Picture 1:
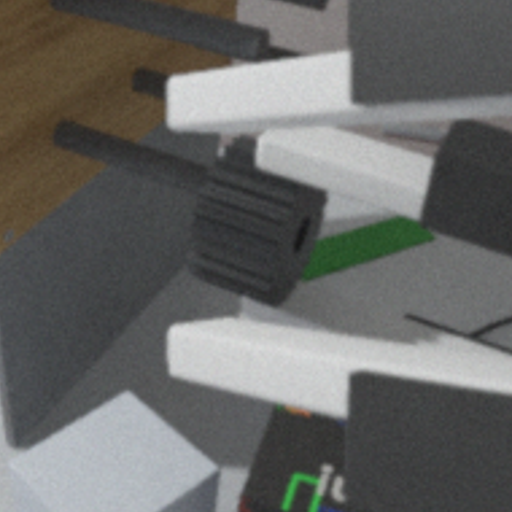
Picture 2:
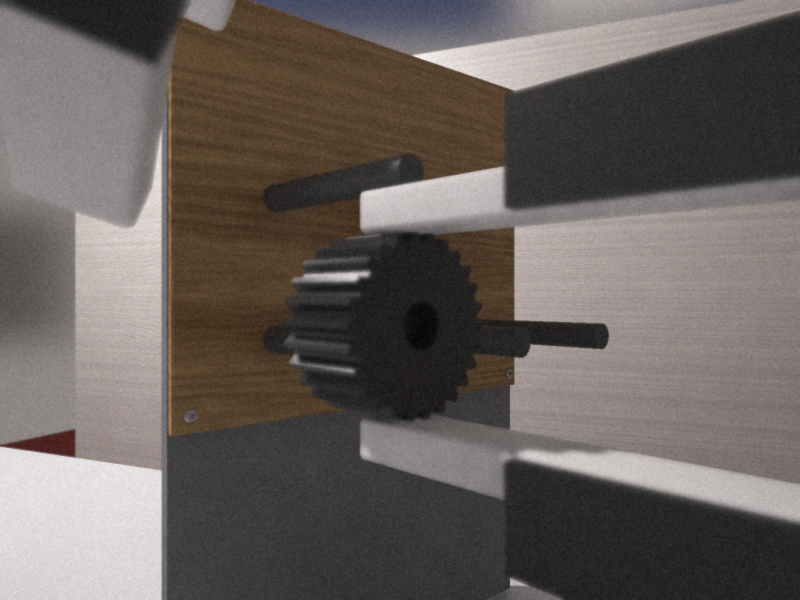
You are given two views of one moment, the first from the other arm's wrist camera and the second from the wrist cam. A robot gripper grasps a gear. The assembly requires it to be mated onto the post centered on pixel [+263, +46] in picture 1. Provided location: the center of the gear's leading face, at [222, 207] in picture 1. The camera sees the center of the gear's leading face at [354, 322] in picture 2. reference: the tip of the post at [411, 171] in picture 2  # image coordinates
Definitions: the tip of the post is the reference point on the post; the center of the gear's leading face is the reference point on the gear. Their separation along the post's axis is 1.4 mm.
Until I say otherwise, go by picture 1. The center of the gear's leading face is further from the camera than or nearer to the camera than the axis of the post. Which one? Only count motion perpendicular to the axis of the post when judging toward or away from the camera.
further
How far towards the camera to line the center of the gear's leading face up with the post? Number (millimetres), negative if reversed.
2.7
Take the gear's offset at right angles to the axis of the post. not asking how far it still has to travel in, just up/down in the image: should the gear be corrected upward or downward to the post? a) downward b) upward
b
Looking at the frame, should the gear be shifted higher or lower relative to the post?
Higher
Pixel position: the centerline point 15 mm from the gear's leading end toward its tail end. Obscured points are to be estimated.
[274, 225]
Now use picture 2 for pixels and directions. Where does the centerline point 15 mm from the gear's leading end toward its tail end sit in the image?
[397, 325]
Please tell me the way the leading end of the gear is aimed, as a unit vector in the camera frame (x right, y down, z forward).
[-0.68, 0.00, 0.74]
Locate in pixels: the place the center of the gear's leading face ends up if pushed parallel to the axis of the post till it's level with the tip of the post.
[350, 322]
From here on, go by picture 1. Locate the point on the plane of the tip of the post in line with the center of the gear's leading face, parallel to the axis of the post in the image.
[217, 205]
